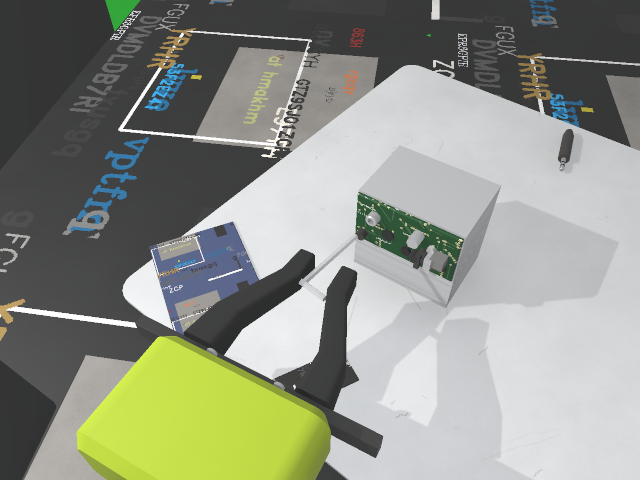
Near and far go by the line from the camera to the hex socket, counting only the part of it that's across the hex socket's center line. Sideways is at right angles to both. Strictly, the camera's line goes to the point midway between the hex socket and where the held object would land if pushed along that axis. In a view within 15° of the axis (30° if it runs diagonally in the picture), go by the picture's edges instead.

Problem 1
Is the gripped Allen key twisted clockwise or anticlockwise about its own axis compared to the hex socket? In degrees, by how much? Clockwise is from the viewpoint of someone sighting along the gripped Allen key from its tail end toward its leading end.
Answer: Can't tell exactly from this view: somewhere between 23.0° clockwise and 38.0° anticlockwise. A closer look or another angle would help.
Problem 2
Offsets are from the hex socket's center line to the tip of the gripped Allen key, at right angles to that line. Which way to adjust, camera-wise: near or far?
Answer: Far.
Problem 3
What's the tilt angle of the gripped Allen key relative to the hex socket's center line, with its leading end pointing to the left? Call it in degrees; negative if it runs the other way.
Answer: -6.6
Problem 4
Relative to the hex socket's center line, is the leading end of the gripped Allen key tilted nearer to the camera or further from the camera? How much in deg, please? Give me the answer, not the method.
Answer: 4.3° nearer
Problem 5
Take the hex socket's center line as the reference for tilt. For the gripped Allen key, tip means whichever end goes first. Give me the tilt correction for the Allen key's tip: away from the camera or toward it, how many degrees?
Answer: Away from the camera, 4.3°
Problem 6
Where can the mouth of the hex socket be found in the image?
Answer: (370,221)
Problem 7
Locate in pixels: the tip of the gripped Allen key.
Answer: (355,235)
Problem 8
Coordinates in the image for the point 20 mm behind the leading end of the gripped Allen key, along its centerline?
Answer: (331,257)
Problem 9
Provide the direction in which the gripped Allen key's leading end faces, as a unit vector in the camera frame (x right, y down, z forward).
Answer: [0.67, -0.57, 0.47]
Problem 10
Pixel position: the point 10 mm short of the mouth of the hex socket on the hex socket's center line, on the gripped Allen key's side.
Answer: (361,232)
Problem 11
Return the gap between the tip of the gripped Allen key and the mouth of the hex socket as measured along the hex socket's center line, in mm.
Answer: 16
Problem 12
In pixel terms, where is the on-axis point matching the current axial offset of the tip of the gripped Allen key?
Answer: (355,239)
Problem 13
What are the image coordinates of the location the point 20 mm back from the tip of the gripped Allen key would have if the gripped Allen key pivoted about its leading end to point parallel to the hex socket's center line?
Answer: (336,259)
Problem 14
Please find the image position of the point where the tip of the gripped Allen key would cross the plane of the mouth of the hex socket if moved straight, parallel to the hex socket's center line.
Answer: (370,218)
